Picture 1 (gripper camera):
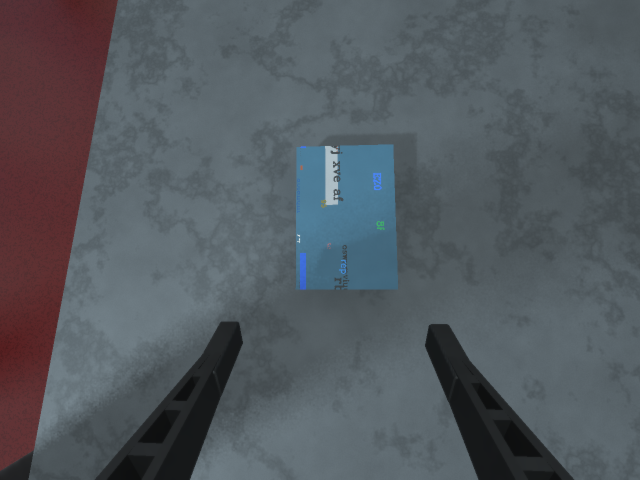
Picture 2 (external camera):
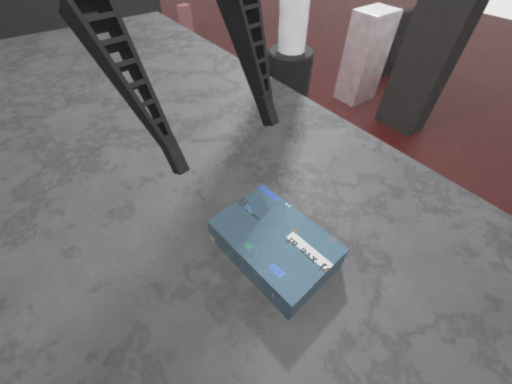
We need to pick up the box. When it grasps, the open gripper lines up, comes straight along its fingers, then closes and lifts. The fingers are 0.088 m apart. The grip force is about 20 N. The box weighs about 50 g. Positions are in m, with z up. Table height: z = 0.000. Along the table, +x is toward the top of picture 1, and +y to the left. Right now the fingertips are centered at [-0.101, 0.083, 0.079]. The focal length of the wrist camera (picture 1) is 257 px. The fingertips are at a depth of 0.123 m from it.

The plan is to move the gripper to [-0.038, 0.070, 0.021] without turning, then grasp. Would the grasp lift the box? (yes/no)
yes

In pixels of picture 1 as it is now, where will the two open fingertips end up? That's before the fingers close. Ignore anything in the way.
[290, 222] and [412, 222]

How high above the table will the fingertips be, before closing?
0.021 m

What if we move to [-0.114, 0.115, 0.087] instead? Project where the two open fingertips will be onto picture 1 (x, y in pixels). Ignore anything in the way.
[166, 364] and [361, 368]

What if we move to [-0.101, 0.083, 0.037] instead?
[264, 315] and [402, 317]
